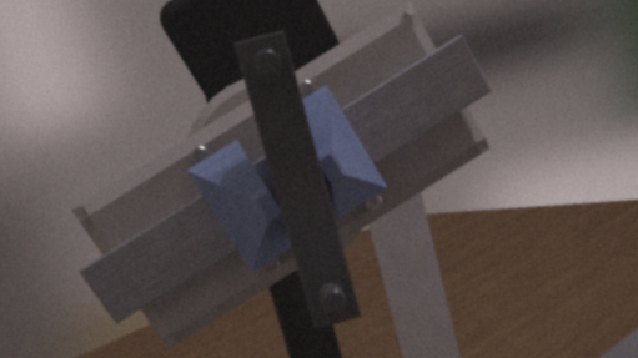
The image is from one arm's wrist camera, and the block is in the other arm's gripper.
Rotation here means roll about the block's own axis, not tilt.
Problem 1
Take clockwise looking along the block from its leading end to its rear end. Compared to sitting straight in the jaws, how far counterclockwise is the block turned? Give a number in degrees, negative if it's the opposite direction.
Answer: -16
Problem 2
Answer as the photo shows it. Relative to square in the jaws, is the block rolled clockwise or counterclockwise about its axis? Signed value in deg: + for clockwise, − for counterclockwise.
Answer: 16
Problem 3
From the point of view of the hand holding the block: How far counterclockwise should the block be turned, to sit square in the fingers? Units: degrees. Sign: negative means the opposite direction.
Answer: -16
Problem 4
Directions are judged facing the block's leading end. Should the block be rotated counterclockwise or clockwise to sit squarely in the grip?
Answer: Counterclockwise
